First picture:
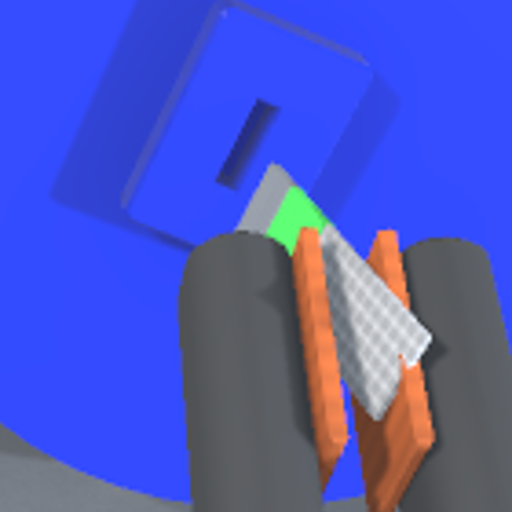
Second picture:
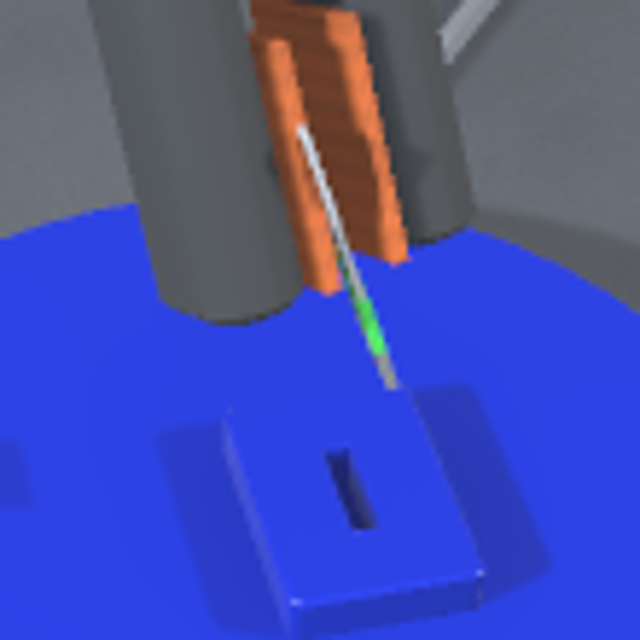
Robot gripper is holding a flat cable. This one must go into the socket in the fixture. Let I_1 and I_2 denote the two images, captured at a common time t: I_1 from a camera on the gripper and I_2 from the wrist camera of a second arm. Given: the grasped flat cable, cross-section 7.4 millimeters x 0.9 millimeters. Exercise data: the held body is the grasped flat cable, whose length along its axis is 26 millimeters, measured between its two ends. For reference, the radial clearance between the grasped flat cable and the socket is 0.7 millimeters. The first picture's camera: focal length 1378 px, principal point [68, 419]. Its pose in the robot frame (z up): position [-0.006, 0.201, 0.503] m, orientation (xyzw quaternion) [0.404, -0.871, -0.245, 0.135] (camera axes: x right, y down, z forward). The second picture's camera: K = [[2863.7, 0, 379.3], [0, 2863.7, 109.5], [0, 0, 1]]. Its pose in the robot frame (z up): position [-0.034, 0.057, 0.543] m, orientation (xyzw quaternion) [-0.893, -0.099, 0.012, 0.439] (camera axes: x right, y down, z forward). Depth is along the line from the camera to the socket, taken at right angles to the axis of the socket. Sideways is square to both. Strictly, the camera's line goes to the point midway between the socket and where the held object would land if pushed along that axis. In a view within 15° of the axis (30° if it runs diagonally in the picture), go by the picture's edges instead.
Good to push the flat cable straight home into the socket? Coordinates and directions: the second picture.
No. Swing the flat cable's rear end 17° right and 6° farther from the camera, pivoting on its tip. Move the flat cable 1.2 mm left and 0.6 mm closer to the camera. Then slide it straight in.

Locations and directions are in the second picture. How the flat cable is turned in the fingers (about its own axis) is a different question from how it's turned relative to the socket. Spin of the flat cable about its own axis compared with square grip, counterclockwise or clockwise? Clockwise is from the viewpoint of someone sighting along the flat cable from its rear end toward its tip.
Clockwise
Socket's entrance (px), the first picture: [246, 147]
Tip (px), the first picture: [255, 202]
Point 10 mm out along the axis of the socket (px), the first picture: [263, 189]
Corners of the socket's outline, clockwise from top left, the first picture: [257, 101], [278, 110], [235, 192], [214, 183]
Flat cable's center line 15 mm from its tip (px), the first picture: [335, 298]
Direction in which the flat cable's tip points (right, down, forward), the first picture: [-0.31, -0.61, 0.73]
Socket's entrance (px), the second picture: [352, 486]
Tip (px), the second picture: [379, 356]
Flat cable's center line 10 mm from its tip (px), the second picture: [348, 266]
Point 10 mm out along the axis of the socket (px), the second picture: [360, 394]
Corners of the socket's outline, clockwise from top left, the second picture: [323, 450], [350, 445], [381, 523], [353, 528]
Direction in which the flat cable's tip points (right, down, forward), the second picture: [0.23, 0.71, 0.66]
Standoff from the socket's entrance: 13.6 mm
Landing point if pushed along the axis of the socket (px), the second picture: [368, 482]
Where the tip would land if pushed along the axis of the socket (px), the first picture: [232, 143]

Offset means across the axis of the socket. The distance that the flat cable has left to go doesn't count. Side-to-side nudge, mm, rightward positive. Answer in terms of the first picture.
1.0 mm

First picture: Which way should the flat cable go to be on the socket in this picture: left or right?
right

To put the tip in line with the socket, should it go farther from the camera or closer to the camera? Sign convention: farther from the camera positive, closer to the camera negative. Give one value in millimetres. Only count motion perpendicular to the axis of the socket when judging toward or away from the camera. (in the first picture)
0.9

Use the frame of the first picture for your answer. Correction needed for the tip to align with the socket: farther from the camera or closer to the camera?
Farther

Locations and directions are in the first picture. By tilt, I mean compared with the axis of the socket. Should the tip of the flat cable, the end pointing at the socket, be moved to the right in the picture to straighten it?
Yes

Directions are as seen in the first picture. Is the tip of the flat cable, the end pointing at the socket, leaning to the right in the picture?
No
